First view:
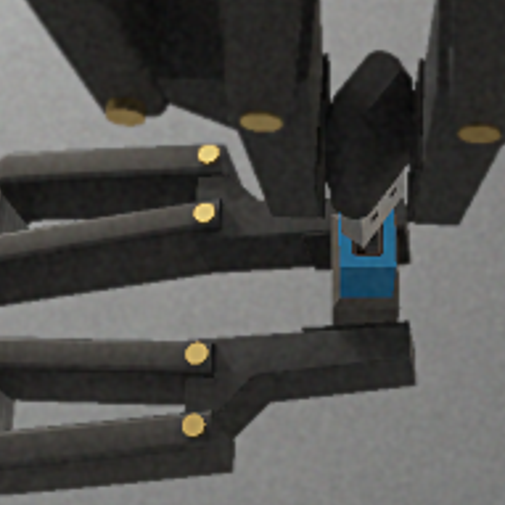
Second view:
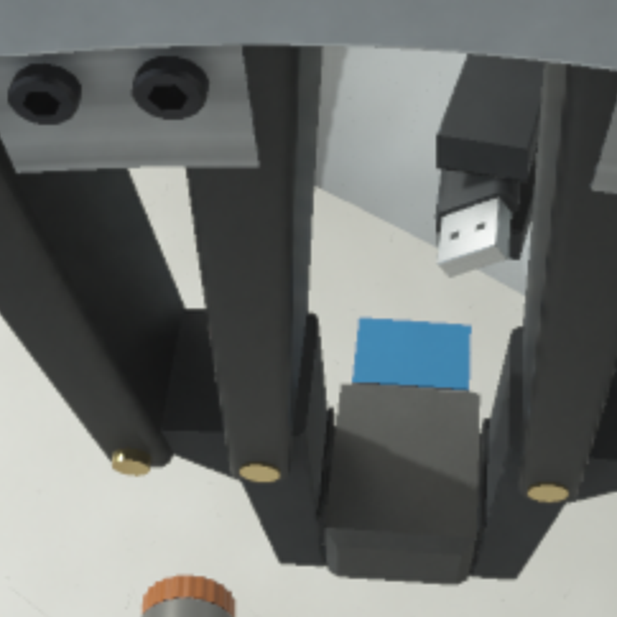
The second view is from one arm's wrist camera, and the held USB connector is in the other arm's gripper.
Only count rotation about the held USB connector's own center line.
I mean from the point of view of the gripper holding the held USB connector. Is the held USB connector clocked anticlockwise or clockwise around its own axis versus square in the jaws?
Clockwise
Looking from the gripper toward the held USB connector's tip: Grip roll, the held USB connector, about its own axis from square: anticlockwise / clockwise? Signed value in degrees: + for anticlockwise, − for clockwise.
-32
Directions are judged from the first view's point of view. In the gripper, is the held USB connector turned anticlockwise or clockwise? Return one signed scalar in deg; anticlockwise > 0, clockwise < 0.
-32
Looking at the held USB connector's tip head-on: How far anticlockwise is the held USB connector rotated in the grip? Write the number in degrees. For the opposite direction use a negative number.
+32
